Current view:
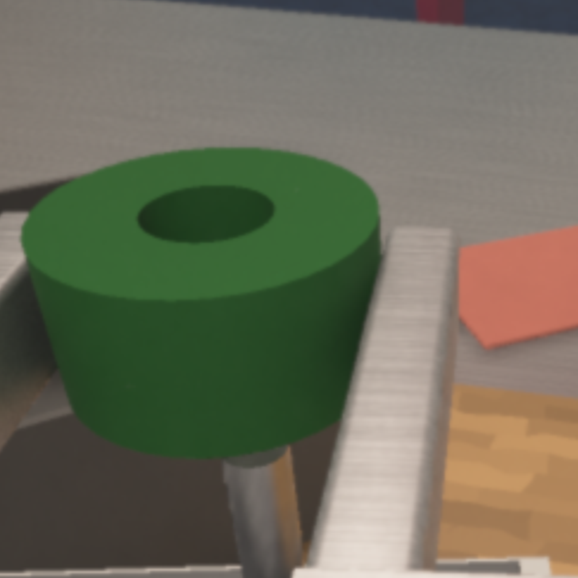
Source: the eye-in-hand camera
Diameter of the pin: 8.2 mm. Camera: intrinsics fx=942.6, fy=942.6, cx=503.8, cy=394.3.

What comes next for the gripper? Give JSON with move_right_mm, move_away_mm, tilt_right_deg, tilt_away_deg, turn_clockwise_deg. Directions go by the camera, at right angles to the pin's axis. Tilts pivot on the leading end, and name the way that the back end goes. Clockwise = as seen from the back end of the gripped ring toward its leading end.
{"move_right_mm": 1.0, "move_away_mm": 0.0, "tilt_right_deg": 0, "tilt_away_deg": 0, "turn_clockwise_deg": 0}

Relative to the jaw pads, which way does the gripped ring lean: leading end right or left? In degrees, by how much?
0.0 degrees
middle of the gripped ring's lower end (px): (231, 361)
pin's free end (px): (254, 446)
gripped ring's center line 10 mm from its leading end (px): (218, 283)
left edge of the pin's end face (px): (219, 451)
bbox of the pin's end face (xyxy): [219, 425, 289, 468]
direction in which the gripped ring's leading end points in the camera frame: [-0.03, 0.81, 0.59]
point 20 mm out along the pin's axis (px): (232, 302)
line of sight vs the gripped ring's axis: 56.6 degrees
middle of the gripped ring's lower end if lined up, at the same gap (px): (241, 359)
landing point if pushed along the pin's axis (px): (245, 447)
